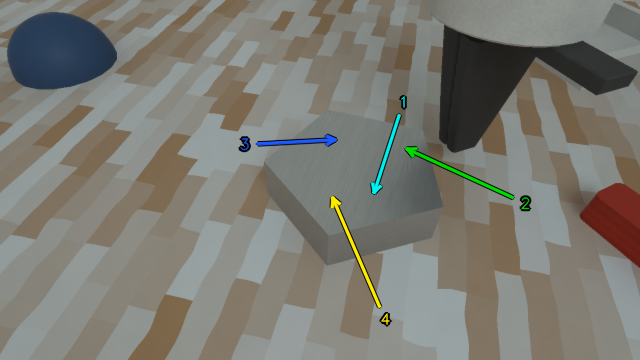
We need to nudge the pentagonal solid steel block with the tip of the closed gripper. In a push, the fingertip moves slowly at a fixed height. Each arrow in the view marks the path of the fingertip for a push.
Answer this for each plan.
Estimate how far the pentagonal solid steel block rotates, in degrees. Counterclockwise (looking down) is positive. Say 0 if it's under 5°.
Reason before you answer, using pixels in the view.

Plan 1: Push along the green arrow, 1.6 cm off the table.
Center of mass: (355, 179)
Path: (512, 197) to (407, 149)
Looking along the push, its line passes 2.9 cm right of the center of mass.
Pushing on the right turns it counterclockwise.
Answer: 21
